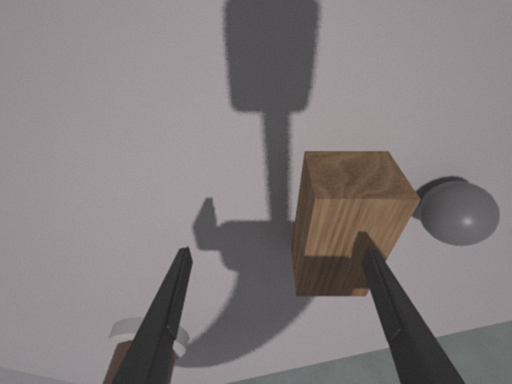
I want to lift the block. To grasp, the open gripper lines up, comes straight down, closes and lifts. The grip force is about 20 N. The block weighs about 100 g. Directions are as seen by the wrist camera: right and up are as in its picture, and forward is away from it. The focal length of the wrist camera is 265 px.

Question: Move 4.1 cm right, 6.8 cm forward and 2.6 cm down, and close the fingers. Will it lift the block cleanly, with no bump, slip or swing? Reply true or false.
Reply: true

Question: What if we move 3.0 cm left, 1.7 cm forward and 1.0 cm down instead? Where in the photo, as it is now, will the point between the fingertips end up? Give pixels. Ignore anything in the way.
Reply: (219, 266)

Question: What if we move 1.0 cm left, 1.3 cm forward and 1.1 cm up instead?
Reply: (255, 227)

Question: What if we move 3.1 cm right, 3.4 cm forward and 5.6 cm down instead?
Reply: (325, 335)
